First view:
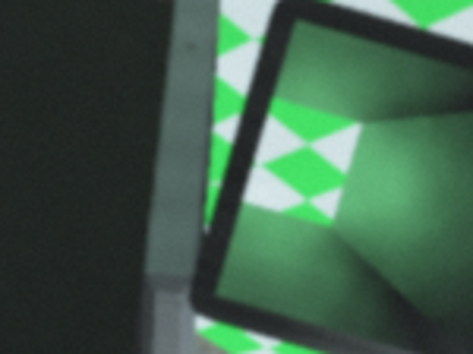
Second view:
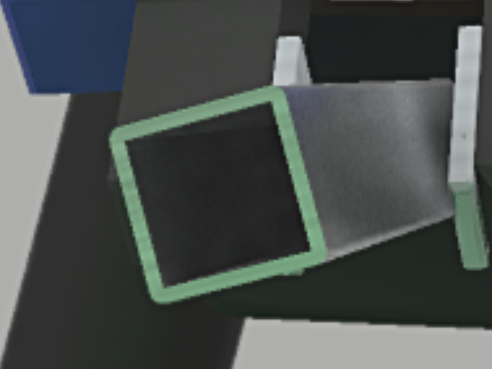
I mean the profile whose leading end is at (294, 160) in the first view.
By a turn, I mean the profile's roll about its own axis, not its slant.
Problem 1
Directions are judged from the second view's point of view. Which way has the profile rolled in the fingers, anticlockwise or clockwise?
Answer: Anticlockwise
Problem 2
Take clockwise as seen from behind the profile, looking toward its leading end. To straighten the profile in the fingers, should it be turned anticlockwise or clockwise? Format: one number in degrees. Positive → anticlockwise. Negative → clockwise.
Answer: 12
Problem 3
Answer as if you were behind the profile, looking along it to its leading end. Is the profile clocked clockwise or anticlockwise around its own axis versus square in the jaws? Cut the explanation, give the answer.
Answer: Clockwise
